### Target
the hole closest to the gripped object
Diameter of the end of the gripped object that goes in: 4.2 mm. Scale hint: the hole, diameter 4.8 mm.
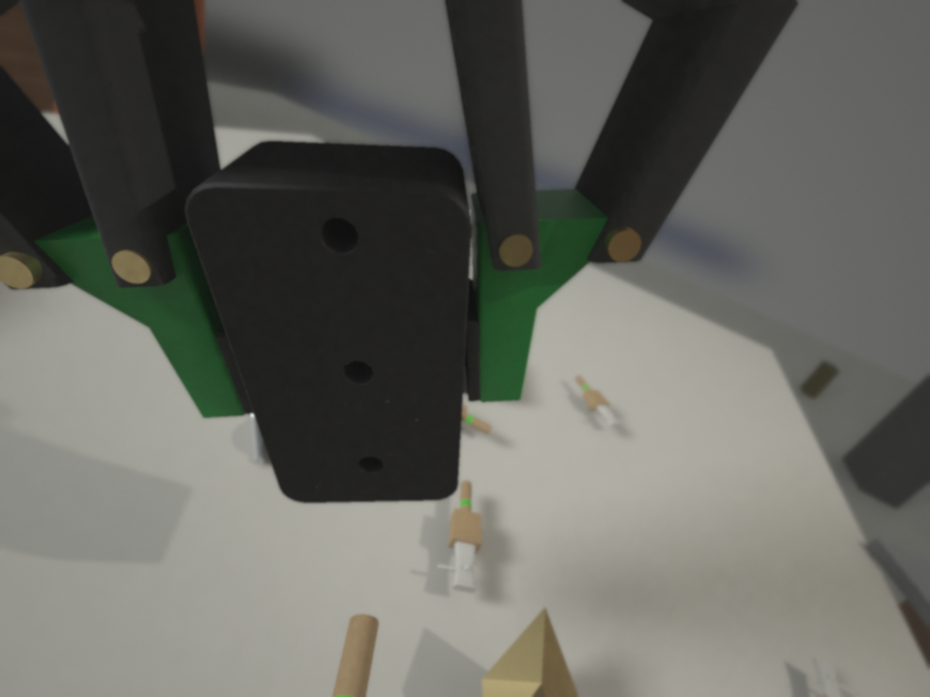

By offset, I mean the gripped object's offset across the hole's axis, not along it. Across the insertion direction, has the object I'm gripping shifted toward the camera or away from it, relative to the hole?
It has shifted away from the camera.
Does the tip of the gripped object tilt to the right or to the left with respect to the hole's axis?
Right
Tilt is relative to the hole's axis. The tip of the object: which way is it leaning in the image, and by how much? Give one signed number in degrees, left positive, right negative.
-4.8°
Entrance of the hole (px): (370, 465)
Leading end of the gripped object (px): (364, 620)
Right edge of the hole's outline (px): (383, 466)
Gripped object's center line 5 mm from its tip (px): (356, 660)
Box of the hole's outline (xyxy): [357, 457, 383, 473]
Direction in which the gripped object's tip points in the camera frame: [0.03, -0.60, 0.80]
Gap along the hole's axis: 26.6 mm
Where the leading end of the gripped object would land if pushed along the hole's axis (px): (383, 469)
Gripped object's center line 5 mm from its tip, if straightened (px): (359, 660)
